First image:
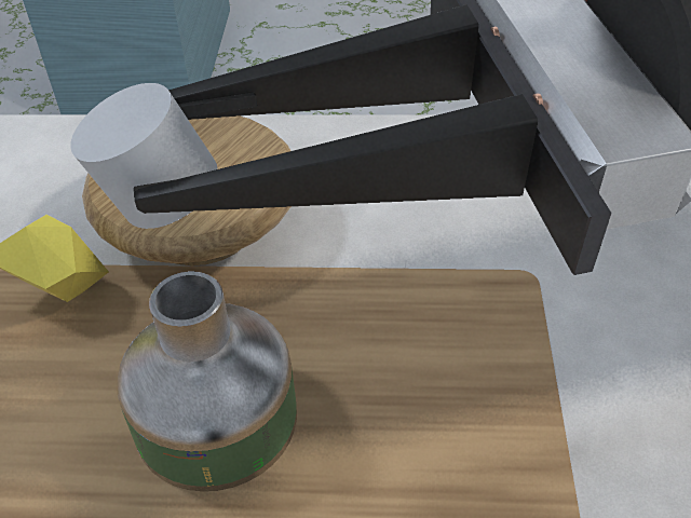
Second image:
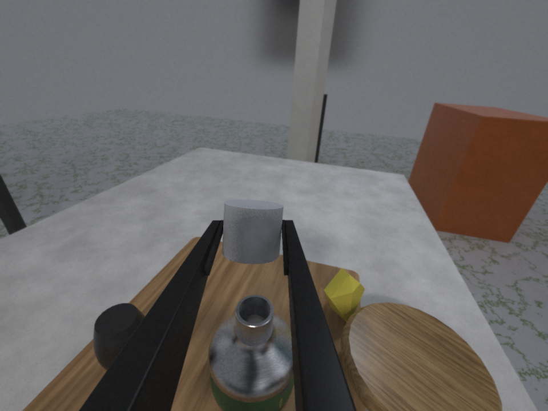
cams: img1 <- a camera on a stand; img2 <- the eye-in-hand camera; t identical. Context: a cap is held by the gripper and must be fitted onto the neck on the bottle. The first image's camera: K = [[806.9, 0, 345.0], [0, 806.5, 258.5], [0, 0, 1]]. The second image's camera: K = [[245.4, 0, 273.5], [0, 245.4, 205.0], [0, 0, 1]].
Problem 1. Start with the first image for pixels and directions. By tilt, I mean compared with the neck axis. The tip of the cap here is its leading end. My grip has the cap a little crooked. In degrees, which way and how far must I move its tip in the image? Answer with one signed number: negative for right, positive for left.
19°
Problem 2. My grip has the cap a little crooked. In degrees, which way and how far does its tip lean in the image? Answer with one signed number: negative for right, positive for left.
-19°
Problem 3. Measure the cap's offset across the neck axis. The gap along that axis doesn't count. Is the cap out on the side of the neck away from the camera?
No
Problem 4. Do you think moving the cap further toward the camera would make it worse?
Yes
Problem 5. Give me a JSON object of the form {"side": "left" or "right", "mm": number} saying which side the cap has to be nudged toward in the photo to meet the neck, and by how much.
{"side": "left", "mm": 3.4}
